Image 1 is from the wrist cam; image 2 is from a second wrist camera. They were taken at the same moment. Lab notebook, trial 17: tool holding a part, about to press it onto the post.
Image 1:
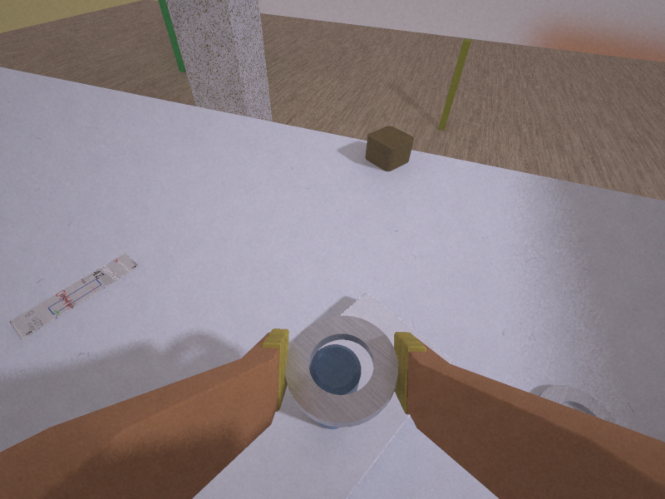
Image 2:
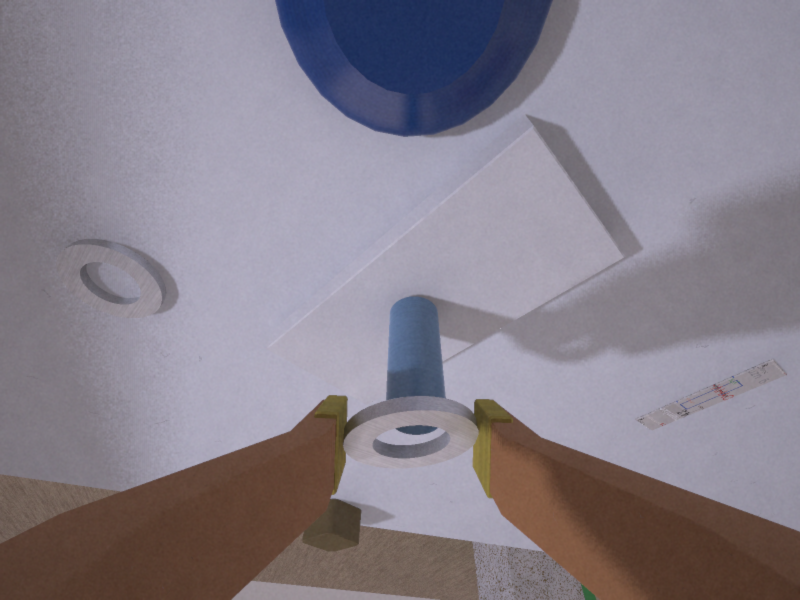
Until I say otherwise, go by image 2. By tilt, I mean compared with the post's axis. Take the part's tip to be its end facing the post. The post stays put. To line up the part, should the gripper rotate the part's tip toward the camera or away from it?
Rotate the tip 5° away from the camera.
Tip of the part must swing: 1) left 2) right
2
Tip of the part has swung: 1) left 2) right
1
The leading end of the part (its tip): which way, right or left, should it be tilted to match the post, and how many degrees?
Right, 5°
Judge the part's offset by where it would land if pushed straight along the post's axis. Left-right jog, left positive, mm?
-1.9 mm
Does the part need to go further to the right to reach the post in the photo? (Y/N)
Y
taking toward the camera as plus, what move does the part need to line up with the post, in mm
-2.0 mm
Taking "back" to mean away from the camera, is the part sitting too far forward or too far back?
too far forward
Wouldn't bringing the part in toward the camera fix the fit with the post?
No
